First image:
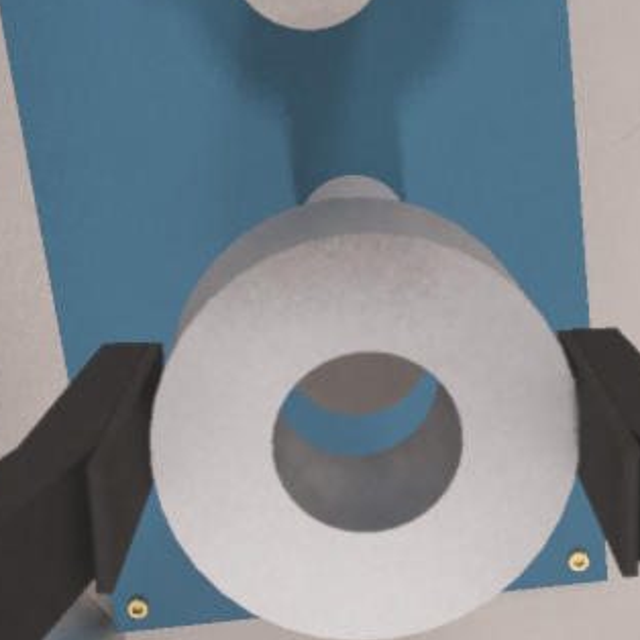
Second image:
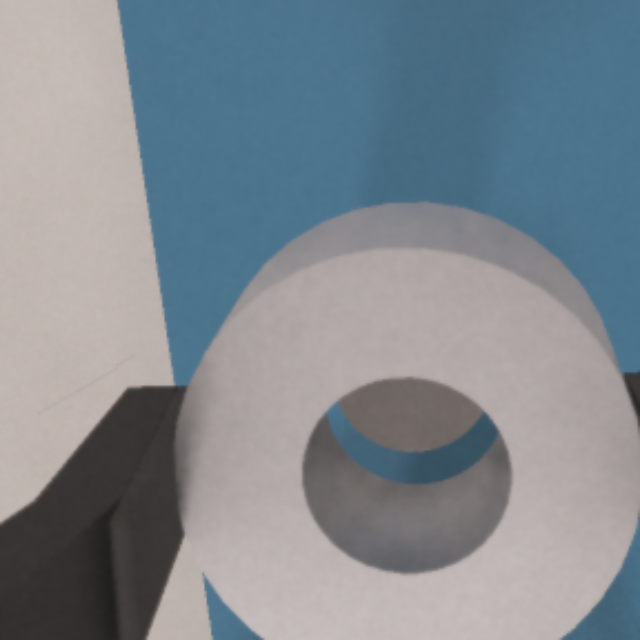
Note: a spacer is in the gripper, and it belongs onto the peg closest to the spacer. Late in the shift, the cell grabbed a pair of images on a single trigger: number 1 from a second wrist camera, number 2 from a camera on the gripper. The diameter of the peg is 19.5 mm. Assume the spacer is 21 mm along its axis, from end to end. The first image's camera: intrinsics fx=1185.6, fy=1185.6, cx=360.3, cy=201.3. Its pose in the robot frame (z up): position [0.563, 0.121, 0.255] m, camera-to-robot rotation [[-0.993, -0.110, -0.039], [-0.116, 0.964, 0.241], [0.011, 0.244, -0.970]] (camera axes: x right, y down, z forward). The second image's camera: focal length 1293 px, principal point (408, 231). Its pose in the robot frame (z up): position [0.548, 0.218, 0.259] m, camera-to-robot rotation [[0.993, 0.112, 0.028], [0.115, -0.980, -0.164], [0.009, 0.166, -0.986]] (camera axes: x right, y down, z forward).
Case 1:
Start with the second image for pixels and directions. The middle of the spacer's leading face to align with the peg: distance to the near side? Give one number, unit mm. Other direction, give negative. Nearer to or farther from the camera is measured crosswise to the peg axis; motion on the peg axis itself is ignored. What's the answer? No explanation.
0.0

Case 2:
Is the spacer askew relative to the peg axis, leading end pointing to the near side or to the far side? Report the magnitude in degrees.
3 degrees to the near side

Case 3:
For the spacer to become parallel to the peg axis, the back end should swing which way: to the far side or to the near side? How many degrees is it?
3 degrees to the near side

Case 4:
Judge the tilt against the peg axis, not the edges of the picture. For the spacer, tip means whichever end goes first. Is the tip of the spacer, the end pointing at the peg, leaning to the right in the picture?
Yes
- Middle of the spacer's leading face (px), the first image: (355, 377)
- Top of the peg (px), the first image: (356, 346)
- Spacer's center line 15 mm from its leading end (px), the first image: (364, 422)
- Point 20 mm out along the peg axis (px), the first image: (357, 409)
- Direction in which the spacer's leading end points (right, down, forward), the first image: [-0.06, -0.18, 0.98]
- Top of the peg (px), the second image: (413, 373)
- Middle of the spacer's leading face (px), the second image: (415, 400)
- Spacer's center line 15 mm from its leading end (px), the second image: (409, 452)
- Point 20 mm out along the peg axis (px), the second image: (415, 426)
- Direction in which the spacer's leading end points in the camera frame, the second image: [0.04, -0.23, 0.97]
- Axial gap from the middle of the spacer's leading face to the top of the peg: 10.6 mm
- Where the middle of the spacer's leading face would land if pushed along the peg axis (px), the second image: (413, 373)
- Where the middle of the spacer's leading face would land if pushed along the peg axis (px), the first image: (355, 346)
